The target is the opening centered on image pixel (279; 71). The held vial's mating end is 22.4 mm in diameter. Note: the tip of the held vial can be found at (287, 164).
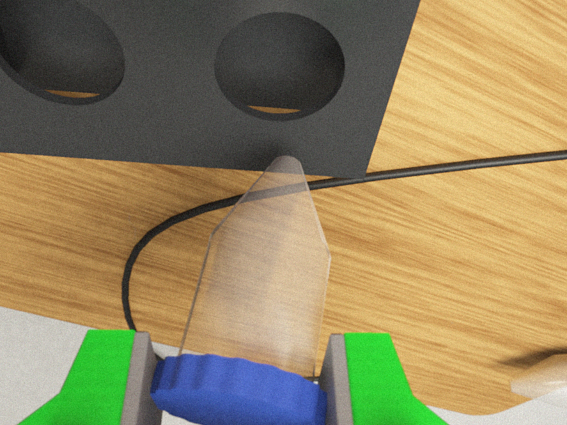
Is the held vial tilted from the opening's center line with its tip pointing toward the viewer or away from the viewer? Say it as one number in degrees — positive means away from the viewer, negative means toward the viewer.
-6
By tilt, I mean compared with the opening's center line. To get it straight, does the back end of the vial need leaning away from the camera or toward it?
Toward the camera
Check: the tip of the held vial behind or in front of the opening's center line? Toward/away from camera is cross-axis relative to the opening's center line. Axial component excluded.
behind
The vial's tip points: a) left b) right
b
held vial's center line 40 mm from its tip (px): (248, 356)
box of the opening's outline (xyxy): [214, 12, 345, 121]
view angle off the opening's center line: 37°
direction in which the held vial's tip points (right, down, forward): [0.18, -0.84, 0.51]
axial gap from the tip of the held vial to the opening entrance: 7.9 mm
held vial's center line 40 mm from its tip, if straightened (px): (286, 349)
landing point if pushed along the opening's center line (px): (287, 137)
